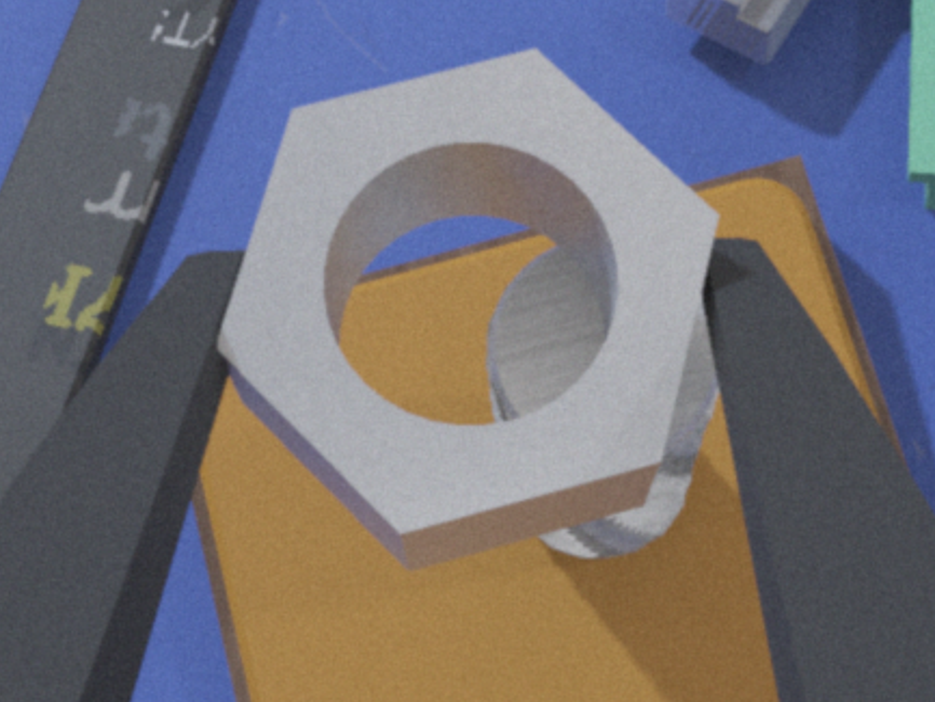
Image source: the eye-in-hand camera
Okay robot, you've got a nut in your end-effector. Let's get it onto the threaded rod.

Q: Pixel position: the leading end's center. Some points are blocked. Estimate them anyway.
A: x=472, y=342
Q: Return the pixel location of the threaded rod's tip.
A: x=606, y=346
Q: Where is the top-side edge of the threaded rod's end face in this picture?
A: x=604, y=239
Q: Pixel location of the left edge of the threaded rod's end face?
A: x=495, y=346
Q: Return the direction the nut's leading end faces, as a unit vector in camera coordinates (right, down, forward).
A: [-0.02, 0.37, 0.93]
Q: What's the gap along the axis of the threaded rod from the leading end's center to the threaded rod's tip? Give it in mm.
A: Can't tell exactly from nearly end-on: about 0 to 8 mm. A side view would settle it.
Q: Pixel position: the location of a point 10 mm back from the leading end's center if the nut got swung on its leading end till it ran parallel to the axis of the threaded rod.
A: x=465, y=301
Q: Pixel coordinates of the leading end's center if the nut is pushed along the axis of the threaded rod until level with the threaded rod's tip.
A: x=475, y=359
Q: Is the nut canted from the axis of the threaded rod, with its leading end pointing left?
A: Yes
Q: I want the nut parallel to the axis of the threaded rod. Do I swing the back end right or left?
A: Left
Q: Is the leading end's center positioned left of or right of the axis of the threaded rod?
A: Left
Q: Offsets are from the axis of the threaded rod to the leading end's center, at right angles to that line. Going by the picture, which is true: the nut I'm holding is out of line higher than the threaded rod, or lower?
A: lower
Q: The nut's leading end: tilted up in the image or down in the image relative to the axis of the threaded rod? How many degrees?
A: 1 degree down
